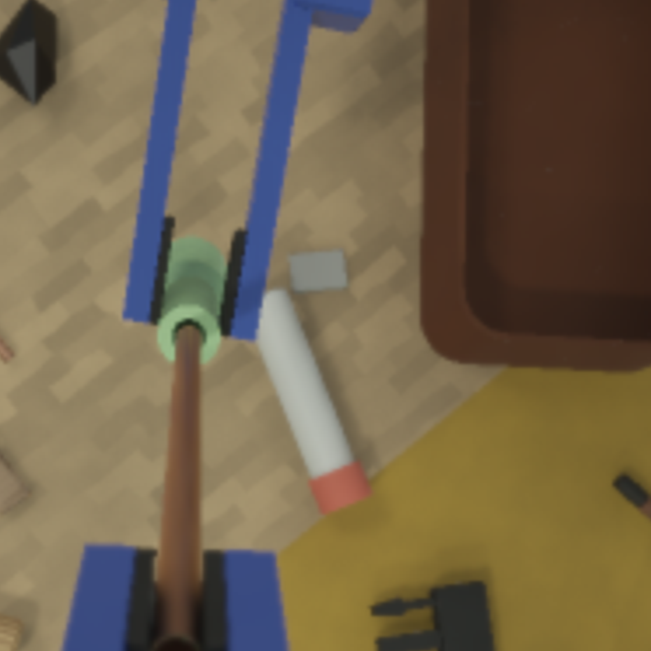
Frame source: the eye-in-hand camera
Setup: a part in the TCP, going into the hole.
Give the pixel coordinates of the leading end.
(188, 338)
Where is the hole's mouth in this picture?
(188, 336)
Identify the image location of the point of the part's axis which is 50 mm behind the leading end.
(185, 411)
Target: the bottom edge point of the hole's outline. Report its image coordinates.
(189, 354)
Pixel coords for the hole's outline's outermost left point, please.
(170, 336)
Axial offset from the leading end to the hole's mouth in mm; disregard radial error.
Hard to tell from nearly end-on: about 0 to 21 mm. A side view would settle it.
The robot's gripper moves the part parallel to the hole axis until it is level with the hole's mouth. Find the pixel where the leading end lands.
(188, 332)
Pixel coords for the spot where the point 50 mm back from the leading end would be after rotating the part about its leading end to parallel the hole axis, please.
(185, 411)
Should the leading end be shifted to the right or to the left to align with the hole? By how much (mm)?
0.0 mm
